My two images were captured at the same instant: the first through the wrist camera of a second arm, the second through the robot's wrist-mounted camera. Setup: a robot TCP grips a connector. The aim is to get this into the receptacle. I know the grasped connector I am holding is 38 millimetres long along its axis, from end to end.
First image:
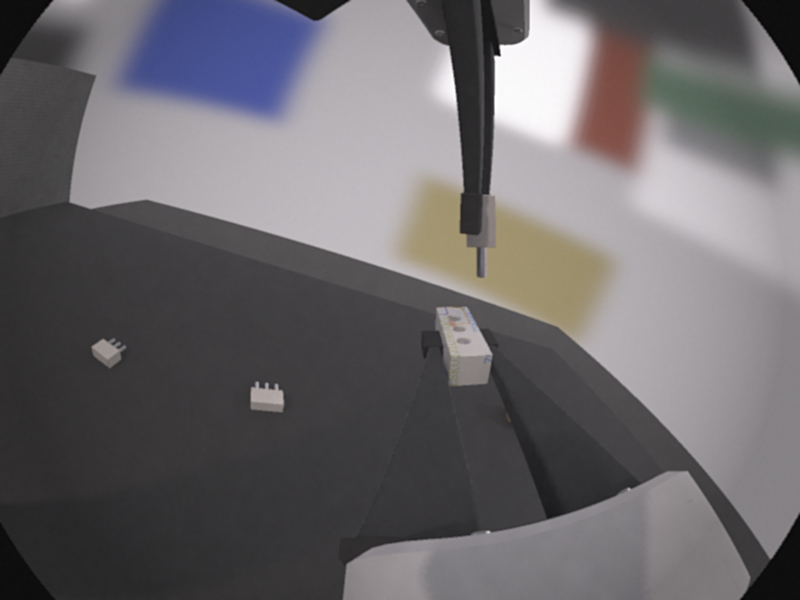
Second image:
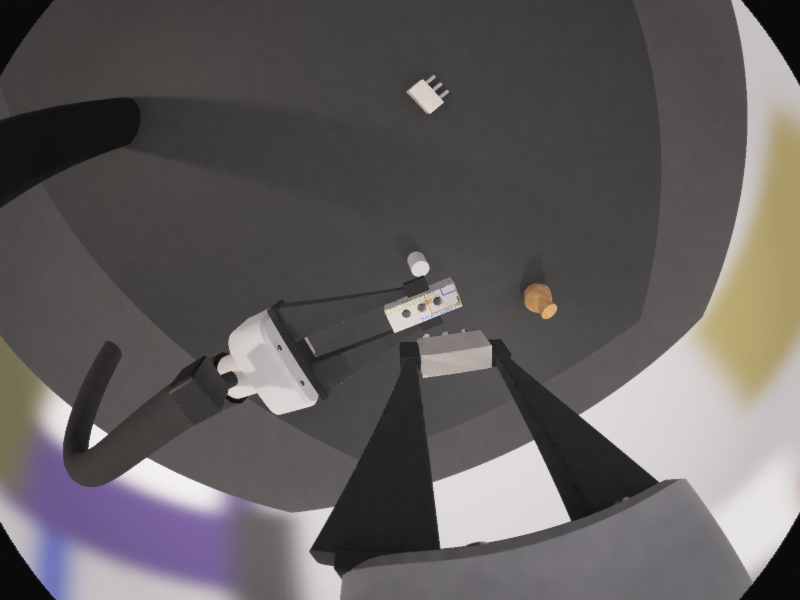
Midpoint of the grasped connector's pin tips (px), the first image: [481, 269]

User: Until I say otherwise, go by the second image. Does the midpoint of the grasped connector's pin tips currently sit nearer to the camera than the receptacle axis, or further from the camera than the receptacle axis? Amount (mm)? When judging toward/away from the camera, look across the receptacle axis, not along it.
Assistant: Further, 11 mm

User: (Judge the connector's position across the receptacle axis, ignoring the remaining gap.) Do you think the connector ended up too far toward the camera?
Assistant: No
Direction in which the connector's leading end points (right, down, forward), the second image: [0.00, -0.26, 0.97]
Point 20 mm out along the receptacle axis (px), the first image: [461, 291]
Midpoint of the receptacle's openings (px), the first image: [458, 328]
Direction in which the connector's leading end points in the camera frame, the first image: [0.09, 0.93, 0.34]
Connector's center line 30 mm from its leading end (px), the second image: [454, 355]

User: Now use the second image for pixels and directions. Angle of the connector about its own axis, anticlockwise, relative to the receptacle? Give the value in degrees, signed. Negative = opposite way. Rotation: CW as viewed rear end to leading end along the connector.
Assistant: -16

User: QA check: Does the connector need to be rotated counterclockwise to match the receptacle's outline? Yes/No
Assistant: Yes
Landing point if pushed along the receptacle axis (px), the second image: [439, 317]

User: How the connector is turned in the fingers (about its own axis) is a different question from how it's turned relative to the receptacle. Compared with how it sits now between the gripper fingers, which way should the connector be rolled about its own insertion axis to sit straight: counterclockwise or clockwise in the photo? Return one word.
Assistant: clockwise
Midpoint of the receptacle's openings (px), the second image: [422, 307]

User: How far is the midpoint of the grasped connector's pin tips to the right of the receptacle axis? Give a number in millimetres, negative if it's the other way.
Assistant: 10

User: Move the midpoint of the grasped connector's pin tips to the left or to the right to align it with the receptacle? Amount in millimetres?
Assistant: Left, 10 mm
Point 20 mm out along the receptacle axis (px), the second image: [424, 318]
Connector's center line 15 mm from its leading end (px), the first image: [481, 240]

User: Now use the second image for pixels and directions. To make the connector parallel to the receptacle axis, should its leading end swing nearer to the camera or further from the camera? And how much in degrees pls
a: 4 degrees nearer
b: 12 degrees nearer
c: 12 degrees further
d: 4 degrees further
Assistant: a
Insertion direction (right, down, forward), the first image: [0.02, 0.93, 0.37]
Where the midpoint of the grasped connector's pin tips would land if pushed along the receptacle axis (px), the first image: [476, 320]
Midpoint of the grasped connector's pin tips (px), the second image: [445, 334]
